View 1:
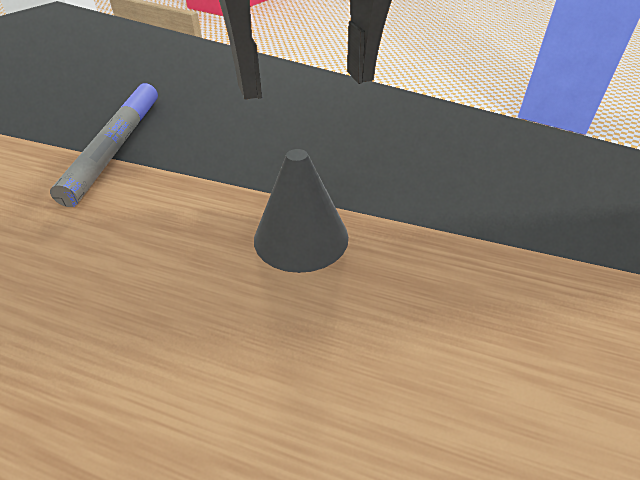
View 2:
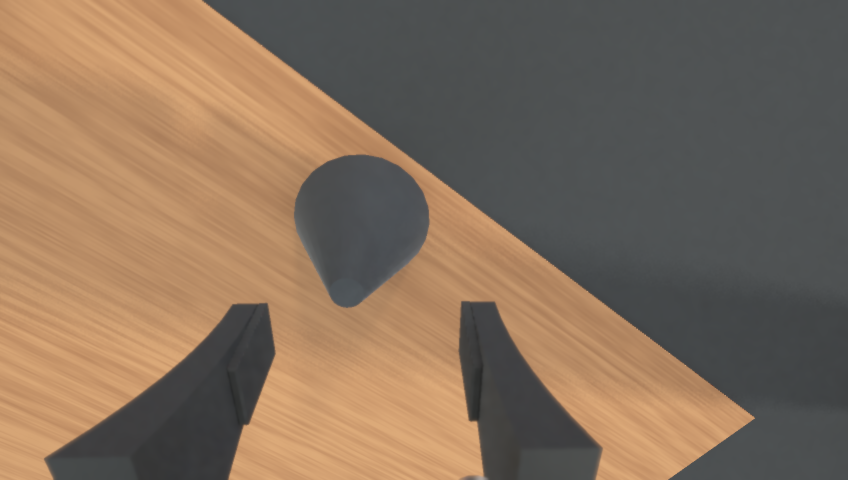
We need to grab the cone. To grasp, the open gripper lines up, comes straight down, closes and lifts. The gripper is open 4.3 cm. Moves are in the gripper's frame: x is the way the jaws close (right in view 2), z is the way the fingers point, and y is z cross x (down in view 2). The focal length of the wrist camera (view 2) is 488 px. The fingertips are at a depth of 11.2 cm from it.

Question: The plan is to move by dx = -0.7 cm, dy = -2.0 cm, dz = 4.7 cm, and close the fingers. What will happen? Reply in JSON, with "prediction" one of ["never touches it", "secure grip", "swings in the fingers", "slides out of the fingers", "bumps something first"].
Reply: {"prediction": "never touches it"}
